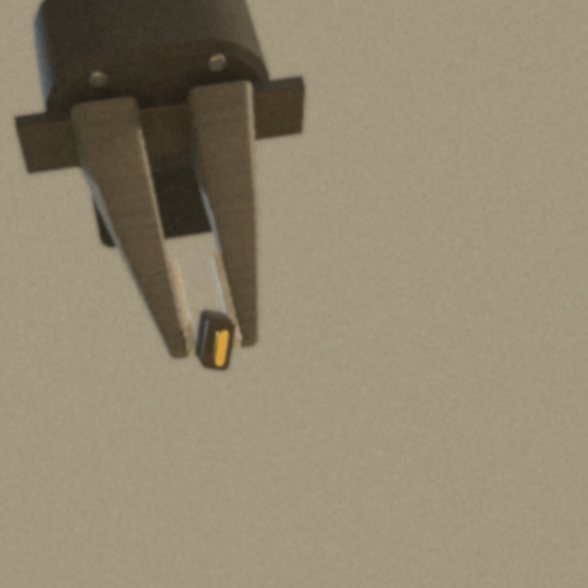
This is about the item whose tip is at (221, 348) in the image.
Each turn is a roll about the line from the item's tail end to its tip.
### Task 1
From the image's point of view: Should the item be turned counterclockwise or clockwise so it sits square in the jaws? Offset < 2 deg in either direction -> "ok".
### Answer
Counterclockwise
